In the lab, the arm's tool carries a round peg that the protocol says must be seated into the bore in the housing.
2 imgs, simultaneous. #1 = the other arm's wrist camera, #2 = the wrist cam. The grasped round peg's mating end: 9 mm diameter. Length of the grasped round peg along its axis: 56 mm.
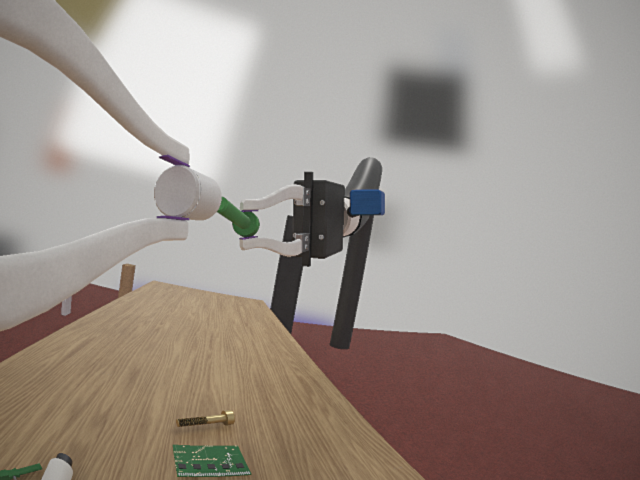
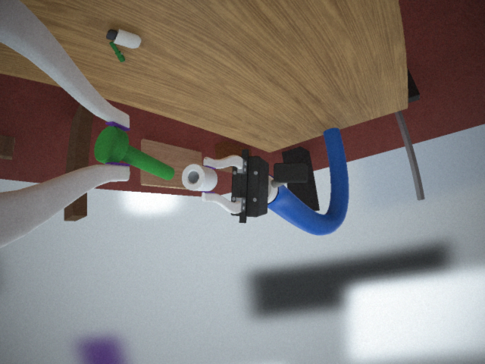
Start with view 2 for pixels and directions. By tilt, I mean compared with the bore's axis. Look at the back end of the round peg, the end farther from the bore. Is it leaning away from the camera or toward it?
Away
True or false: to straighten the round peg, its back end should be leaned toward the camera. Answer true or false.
true
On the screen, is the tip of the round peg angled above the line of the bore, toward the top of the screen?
No
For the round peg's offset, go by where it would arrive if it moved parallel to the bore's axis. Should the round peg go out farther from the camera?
No
